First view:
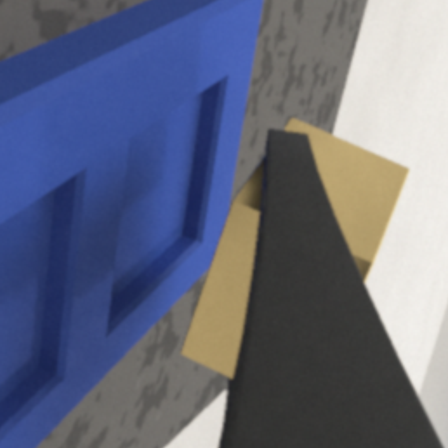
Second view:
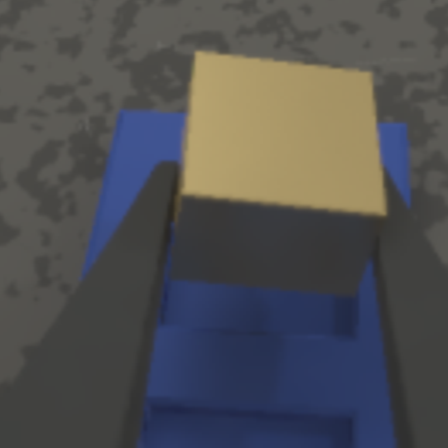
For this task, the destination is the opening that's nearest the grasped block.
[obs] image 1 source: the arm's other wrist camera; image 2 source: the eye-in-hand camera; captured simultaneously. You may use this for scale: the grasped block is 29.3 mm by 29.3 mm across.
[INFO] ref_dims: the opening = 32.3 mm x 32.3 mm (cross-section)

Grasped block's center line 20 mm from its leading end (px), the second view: (283, 132)

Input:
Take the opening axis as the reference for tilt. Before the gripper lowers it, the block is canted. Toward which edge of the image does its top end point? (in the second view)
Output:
Right

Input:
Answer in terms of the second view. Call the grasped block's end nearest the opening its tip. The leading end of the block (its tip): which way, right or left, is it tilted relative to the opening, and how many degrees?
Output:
Left, 10°
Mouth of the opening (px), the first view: (170, 198)
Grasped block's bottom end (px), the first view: (237, 230)
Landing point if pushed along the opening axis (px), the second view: (264, 252)

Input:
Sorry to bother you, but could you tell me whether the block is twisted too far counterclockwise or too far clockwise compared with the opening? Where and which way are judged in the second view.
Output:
Counterclockwise

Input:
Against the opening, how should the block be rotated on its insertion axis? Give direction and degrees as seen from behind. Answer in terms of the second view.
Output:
Clockwise 3°
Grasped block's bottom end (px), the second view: (263, 212)

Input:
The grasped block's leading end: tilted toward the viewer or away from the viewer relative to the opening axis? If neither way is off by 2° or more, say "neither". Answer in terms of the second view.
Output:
Toward

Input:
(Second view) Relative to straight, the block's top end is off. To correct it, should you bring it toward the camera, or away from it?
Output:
toward
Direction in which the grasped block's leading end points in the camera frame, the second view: [-0.17, 0.74, 0.66]
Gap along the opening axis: 12.9 mm
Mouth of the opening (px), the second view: (262, 244)
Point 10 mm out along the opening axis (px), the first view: (225, 217)
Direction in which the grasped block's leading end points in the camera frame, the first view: [-0.91, -0.39, 0.14]
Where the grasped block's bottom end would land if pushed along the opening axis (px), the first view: (165, 204)
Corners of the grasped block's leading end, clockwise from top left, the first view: (291, 117), (241, 253), (179, 353), (232, 200)

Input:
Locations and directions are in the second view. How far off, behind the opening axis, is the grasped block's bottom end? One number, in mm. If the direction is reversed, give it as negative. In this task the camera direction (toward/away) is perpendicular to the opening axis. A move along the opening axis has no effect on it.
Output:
-1.7

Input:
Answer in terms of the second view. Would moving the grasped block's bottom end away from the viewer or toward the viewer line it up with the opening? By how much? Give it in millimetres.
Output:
Away, 1.7 mm
